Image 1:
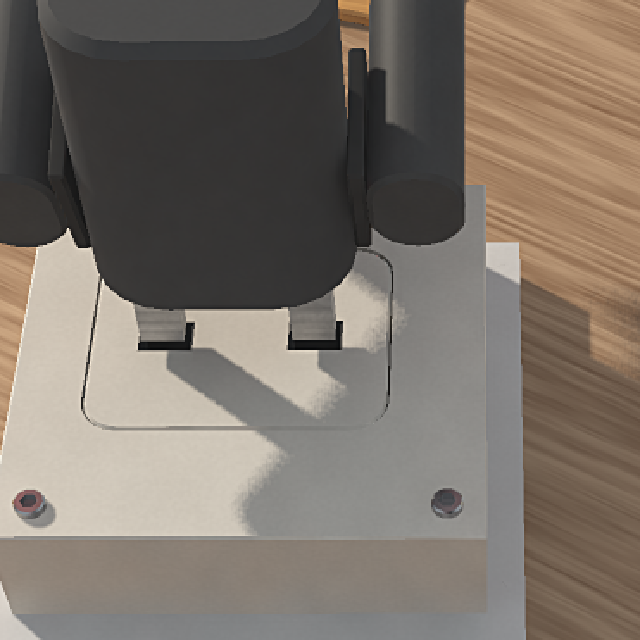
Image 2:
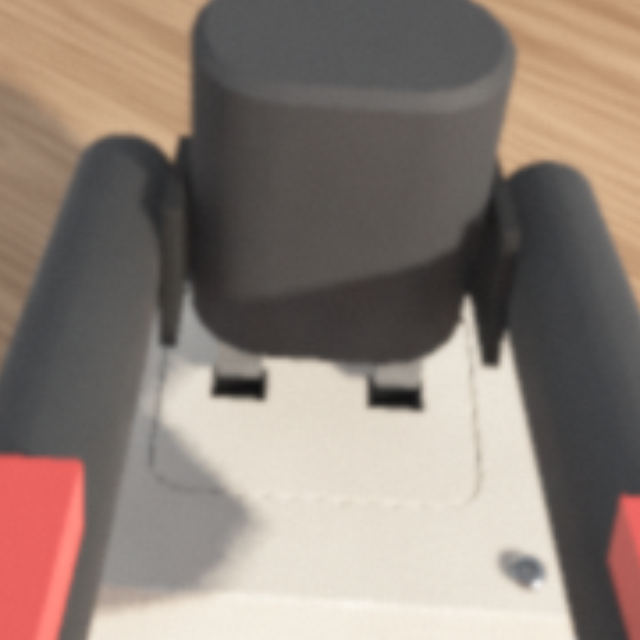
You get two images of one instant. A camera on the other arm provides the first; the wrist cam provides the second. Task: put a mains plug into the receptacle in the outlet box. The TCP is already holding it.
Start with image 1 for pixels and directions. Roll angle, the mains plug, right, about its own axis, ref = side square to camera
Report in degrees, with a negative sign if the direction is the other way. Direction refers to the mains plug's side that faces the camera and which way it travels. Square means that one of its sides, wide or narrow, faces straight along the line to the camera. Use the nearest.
-10
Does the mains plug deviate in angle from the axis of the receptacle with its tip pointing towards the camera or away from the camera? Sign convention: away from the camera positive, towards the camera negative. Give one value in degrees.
-1
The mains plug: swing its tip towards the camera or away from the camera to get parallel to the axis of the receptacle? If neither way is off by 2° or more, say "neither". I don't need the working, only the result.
neither
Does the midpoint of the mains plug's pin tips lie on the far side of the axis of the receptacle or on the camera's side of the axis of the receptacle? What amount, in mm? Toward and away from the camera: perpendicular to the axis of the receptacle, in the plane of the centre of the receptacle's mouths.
1.2 mm to the camera's side
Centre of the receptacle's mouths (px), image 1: x=241, y=335
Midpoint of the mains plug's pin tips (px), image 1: x=239, y=332
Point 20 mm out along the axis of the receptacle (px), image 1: x=225, y=239
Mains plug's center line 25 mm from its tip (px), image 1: x=220, y=207
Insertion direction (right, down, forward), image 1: [0.00, 0.56, 0.83]
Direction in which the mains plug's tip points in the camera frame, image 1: [0.00, 0.58, 0.82]
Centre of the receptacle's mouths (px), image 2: x=317, y=388
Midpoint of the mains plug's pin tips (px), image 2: x=318, y=371
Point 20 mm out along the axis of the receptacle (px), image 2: x=327, y=293
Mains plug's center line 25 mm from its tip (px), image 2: x=331, y=251
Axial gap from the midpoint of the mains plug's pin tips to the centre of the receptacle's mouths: 2.2 mm
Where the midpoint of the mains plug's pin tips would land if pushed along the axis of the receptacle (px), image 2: x=317, y=381
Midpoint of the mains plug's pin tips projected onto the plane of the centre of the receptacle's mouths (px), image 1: x=241, y=342
